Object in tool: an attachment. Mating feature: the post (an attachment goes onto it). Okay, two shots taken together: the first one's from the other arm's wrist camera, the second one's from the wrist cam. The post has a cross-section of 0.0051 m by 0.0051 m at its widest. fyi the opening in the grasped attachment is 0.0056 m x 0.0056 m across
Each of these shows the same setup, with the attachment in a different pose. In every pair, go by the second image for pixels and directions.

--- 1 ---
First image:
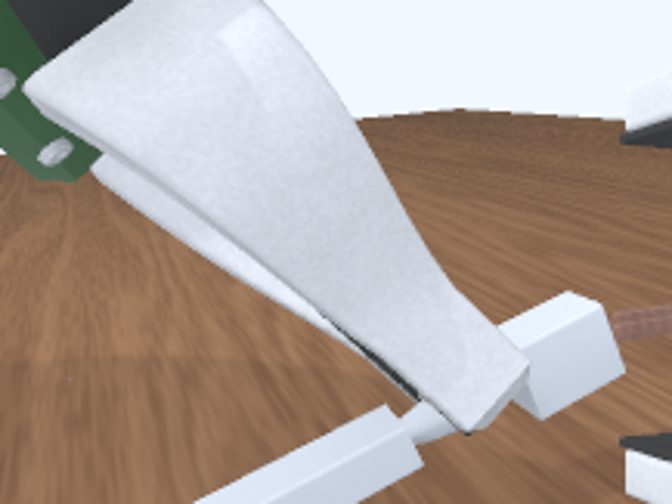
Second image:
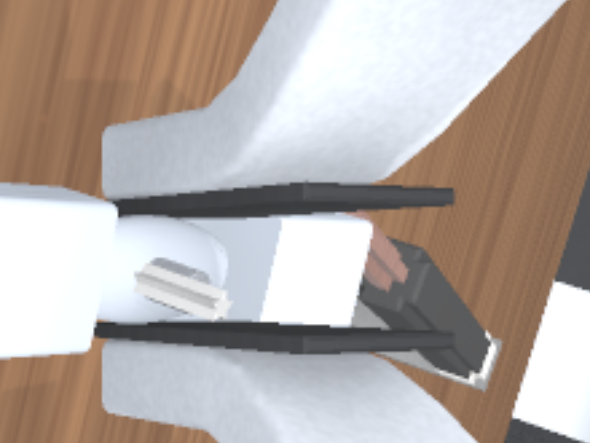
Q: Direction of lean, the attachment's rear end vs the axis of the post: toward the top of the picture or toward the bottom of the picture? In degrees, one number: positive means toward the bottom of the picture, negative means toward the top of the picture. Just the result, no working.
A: 9

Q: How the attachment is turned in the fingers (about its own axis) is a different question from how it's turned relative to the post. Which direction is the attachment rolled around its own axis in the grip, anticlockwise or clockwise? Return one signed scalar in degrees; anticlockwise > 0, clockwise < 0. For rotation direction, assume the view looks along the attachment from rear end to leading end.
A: -16

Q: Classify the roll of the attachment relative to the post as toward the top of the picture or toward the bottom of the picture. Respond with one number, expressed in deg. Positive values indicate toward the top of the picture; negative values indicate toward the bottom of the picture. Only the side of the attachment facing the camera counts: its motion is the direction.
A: 1

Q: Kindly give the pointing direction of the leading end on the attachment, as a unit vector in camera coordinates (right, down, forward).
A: [0.63, 0.00, 0.78]

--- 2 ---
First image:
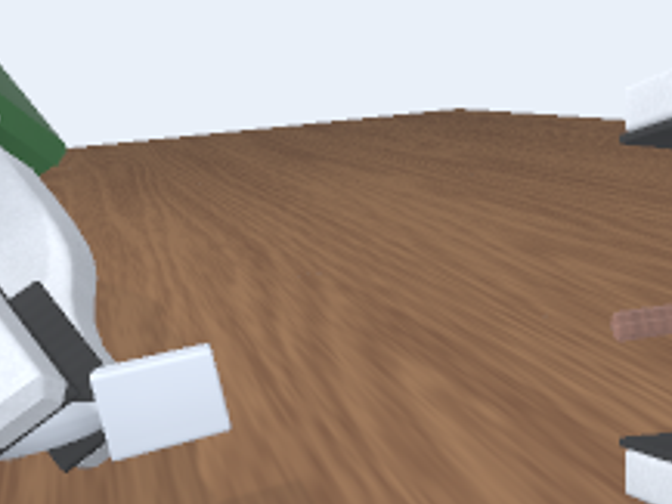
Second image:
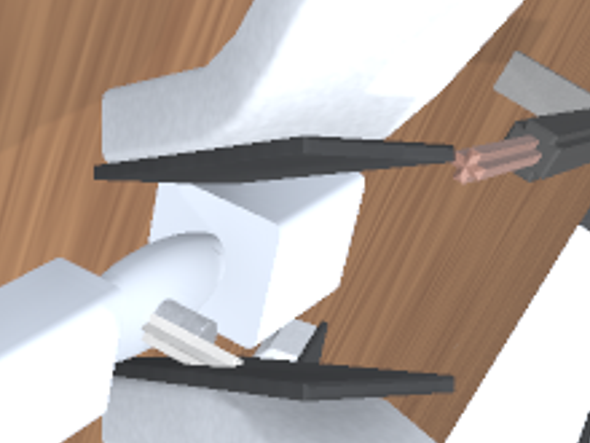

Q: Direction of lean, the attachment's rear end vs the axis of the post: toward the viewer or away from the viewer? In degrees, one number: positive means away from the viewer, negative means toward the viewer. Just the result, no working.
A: 12

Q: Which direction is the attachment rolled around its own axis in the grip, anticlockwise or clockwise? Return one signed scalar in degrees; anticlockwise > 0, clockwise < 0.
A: -25

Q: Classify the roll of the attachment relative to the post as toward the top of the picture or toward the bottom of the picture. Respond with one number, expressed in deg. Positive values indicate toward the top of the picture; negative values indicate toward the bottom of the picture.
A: 11

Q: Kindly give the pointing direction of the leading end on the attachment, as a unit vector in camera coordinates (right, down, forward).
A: [0.58, -0.33, 0.74]

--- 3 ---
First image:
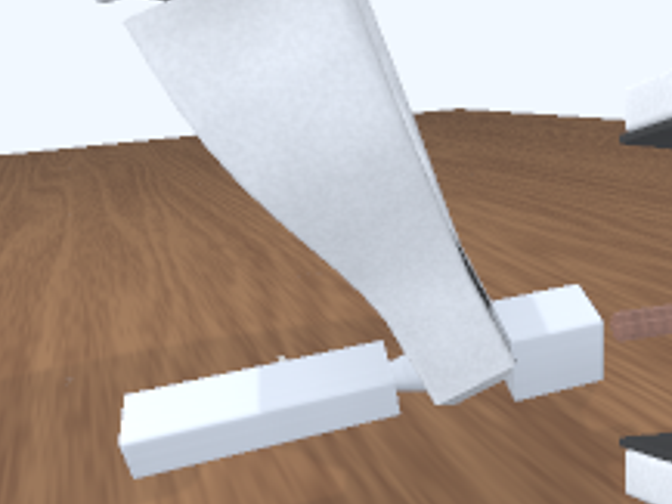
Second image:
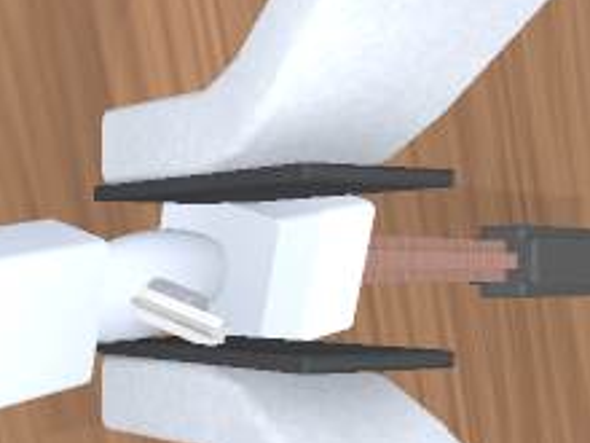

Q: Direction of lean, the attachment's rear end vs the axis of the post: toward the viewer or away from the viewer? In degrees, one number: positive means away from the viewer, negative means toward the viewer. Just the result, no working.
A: 2

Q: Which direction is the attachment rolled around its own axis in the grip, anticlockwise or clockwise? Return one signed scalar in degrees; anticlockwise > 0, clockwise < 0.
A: -18

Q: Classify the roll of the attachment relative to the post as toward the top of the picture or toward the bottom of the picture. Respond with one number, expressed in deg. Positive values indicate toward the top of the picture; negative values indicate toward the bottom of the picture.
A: -18

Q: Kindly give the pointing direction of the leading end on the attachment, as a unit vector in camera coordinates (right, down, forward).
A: [0.65, -0.14, 0.75]

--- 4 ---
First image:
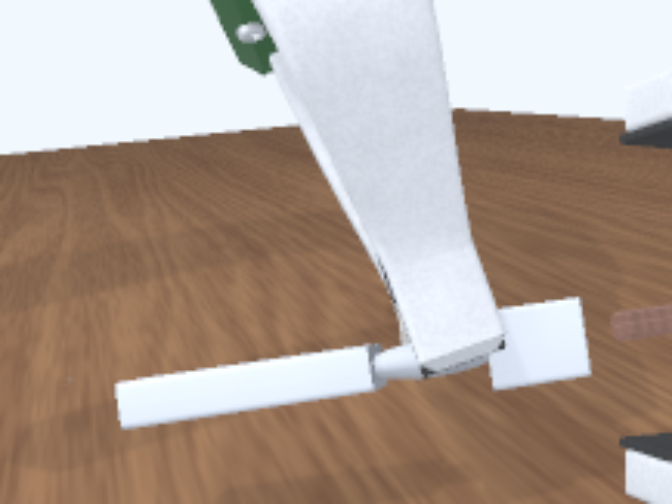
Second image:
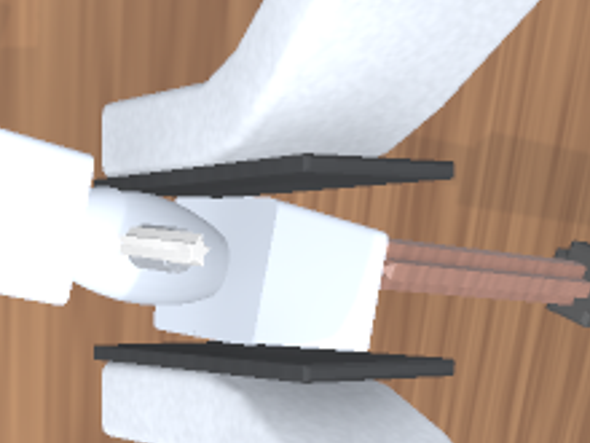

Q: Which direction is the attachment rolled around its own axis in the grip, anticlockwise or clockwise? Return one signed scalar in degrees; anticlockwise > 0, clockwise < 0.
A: -6

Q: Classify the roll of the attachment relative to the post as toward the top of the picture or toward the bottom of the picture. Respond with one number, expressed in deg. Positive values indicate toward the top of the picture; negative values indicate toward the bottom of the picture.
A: 16

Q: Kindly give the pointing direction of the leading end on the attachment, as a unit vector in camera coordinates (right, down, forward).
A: [0.73, 0.16, 0.67]

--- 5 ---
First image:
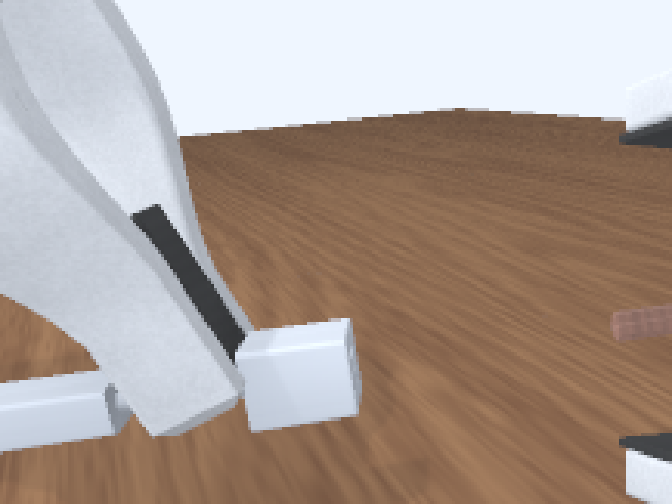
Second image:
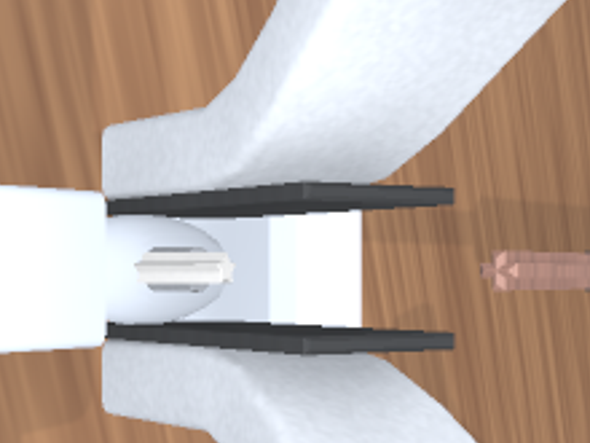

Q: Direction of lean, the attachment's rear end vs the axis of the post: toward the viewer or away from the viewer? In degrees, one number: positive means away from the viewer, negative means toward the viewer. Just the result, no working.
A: 0

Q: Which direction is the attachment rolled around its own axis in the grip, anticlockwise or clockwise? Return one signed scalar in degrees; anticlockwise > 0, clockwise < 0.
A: 0

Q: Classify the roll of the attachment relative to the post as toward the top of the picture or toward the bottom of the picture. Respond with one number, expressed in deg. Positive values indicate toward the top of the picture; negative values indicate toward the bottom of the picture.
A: 0

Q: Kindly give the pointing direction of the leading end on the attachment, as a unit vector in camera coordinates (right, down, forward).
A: [0.63, 0.00, 0.78]

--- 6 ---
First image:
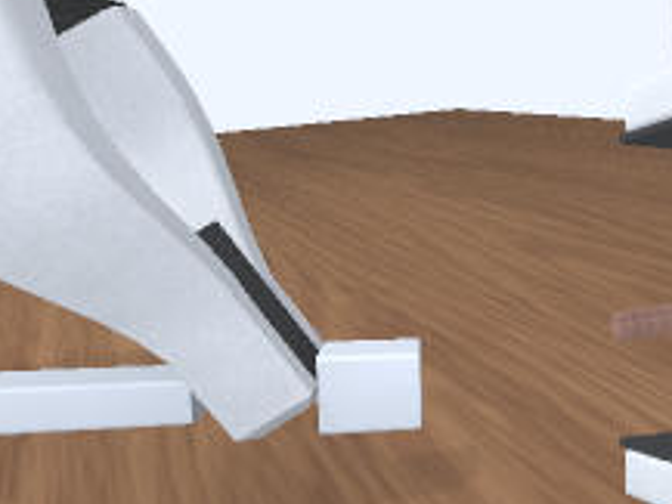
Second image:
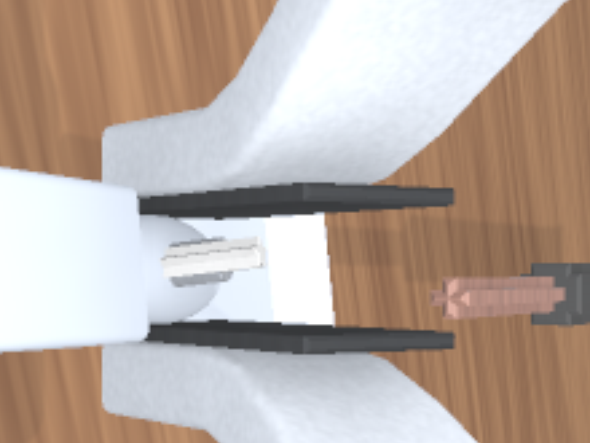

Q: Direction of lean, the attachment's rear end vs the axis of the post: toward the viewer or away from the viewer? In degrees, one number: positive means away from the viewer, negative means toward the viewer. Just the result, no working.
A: -6

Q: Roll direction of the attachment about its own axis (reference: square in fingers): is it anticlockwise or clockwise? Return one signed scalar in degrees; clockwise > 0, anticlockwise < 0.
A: -6

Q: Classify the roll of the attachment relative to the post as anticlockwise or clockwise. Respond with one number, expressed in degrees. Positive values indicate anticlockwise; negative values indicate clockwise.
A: 6

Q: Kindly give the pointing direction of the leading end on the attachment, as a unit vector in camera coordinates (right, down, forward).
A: [0.46, 0.01, 0.89]
